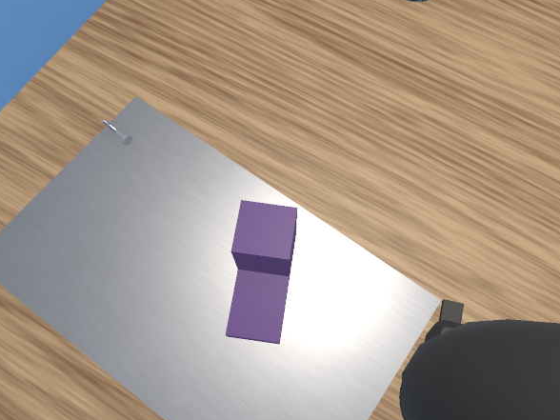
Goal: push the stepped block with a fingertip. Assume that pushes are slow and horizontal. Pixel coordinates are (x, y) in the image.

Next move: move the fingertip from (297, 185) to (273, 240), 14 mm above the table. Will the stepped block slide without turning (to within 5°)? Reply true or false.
true
